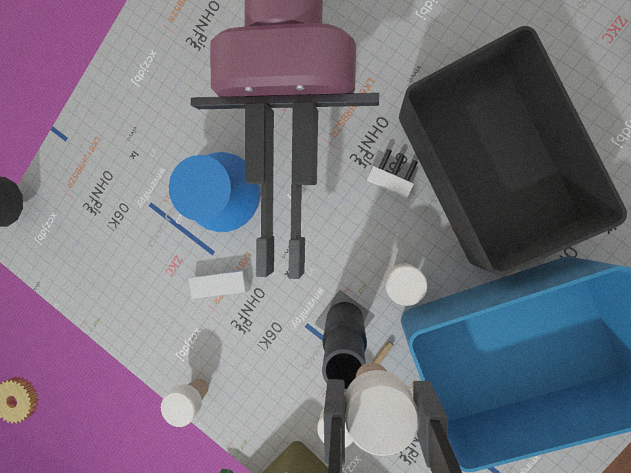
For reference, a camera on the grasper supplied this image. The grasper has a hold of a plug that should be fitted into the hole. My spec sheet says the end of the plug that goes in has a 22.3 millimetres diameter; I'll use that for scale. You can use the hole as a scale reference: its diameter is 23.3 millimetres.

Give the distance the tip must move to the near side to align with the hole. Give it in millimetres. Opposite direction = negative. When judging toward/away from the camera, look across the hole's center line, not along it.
-8.9
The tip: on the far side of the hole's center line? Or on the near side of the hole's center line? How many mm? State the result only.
8.9 mm to the near side
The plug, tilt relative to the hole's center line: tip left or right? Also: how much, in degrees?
2 deg left
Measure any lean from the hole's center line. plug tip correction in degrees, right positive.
2
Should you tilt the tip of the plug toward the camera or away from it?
toward
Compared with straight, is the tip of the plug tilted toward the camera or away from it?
The tip is tilted 4° away from the camera.
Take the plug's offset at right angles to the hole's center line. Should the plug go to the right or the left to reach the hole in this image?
The left
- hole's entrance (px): (344,371)
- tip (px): (372,378)
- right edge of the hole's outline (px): (362,370)
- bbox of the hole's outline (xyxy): [325, 353, 362, 388]
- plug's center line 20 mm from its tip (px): (376,396)
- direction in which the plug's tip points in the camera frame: [0.06, -0.02, 1.00]
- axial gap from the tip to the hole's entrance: 29.2 mm
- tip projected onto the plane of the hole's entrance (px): (368,356)
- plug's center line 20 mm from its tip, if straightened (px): (375,398)
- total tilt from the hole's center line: 4 deg
